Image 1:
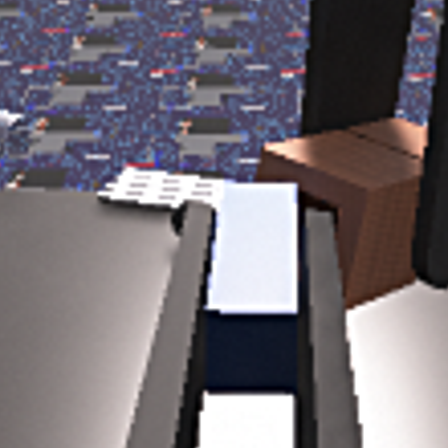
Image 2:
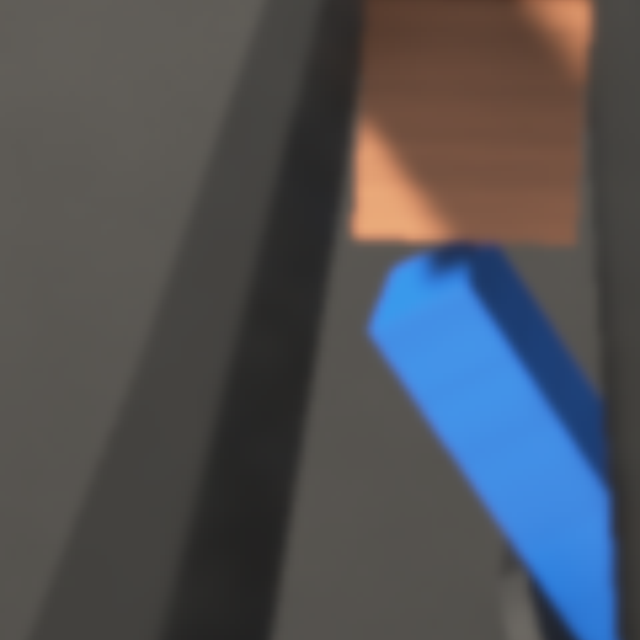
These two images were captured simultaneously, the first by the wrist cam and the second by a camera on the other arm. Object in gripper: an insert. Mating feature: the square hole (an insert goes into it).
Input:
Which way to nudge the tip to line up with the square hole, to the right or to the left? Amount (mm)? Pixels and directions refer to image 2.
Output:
right, 2.7 mm
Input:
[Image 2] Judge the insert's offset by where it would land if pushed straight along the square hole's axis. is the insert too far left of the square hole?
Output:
yes
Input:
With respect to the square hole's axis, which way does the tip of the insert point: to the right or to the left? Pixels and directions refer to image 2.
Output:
left
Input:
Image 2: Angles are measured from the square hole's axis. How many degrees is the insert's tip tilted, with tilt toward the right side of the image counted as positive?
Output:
-35°
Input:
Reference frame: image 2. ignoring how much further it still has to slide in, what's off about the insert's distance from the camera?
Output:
it's too close
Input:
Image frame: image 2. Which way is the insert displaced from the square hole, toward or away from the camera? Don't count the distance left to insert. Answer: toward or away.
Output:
toward
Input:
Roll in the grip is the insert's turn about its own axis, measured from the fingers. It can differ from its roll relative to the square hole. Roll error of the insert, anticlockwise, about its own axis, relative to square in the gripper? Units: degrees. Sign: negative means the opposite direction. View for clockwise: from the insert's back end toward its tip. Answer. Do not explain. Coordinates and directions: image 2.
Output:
2
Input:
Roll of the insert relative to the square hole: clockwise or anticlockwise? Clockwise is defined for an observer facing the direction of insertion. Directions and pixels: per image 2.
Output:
anticlockwise
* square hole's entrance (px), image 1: (301, 229)
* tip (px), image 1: (259, 217)
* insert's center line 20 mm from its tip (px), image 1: (255, 281)
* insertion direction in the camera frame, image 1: [0.57, -0.12, 0.82]
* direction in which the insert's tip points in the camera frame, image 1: [0.01, -0.28, 0.96]
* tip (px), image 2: (428, 275)
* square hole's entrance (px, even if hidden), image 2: (467, 197)
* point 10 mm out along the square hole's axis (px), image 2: (461, 321)
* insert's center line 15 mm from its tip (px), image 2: (533, 432)
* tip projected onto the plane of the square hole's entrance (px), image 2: (432, 204)
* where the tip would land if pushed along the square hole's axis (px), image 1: (285, 209)
